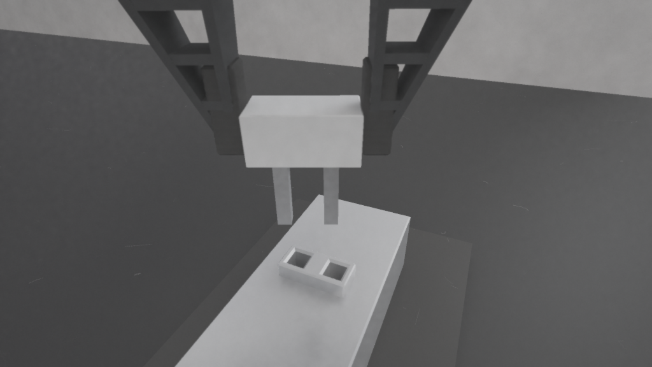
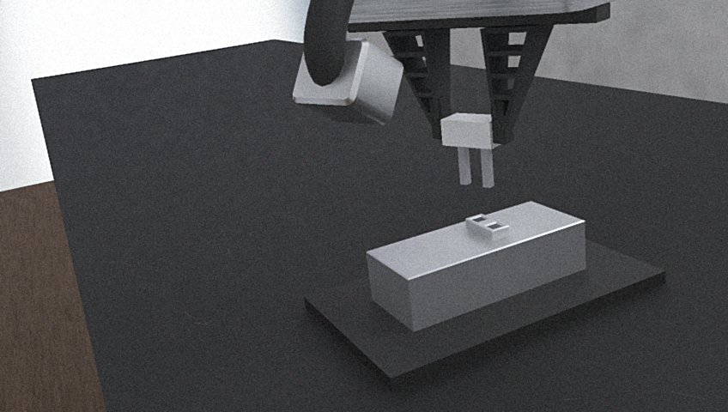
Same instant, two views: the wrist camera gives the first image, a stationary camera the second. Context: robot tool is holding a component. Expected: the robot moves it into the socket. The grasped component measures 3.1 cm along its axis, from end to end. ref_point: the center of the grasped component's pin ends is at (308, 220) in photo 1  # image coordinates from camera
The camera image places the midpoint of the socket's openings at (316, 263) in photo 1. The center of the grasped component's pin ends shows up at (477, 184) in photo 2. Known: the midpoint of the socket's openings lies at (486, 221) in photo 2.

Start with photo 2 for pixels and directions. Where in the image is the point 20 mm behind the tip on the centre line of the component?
(474, 142)

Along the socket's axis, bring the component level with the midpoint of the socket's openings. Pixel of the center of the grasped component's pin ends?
(479, 223)

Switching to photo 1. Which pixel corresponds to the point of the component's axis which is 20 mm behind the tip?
(305, 152)

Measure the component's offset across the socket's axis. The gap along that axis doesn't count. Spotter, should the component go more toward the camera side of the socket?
No

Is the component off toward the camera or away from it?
toward

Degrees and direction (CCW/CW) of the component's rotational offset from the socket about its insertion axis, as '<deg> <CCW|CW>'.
23 CCW

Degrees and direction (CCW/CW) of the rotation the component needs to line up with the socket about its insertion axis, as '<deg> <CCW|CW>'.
23 CW

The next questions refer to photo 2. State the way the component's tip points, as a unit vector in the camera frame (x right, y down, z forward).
[0.12, 0.94, 0.33]

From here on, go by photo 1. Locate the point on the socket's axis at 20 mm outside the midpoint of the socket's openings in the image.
(315, 209)

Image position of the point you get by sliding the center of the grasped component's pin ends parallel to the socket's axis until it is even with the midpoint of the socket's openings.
(310, 272)

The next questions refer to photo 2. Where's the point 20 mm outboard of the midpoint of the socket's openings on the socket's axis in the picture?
(484, 181)

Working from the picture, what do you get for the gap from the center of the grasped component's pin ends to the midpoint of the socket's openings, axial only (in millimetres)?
19
